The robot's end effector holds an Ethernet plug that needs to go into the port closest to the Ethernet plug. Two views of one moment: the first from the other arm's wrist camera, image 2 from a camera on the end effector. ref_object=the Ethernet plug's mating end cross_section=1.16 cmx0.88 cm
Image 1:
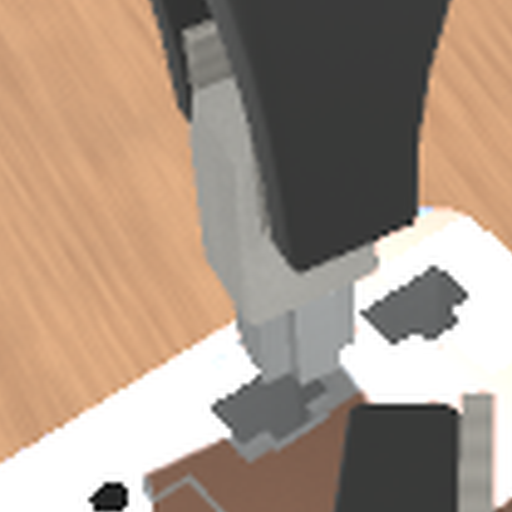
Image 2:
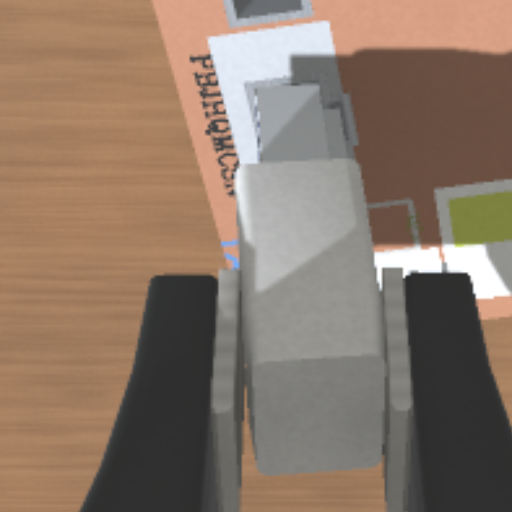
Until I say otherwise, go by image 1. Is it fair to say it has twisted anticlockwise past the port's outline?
No
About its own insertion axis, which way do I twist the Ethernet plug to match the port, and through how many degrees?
Counterclockwise, through 9 degrees.
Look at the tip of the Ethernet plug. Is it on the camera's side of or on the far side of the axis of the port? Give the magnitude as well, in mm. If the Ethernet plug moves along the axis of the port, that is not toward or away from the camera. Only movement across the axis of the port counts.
2.3 mm to the far side
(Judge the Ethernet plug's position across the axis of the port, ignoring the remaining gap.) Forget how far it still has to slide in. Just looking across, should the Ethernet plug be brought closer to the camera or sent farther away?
closer
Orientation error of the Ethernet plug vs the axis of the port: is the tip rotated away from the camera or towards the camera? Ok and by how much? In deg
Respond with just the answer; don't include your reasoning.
4 degrees away
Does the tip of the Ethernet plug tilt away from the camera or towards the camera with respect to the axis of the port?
away
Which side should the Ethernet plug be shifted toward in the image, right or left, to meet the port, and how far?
Left, 4.2 mm
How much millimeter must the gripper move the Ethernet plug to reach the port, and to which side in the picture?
4.2 mm to the left
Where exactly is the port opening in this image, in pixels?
(268, 398)
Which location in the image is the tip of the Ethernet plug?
(297, 343)
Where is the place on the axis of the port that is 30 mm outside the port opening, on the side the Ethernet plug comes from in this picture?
(240, 224)
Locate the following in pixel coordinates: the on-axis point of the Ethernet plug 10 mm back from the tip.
(293, 290)
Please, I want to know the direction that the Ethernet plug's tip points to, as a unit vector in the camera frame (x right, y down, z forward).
[-0.05, 0.61, 0.79]
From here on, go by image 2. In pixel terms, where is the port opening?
(295, 127)
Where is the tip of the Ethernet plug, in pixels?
(288, 128)
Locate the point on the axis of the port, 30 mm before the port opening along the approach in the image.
(294, 317)
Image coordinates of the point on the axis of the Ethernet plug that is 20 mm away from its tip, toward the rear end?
(301, 253)
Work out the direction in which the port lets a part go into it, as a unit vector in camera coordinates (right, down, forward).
[-0.03, -0.65, 0.76]
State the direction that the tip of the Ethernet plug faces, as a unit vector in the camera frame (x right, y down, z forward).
[-0.10, -0.64, 0.76]
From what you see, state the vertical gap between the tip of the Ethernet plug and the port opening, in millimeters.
6.3
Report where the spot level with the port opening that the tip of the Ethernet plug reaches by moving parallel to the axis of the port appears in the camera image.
(288, 93)
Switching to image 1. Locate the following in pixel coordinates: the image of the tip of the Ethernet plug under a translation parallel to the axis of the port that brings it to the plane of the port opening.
(302, 377)
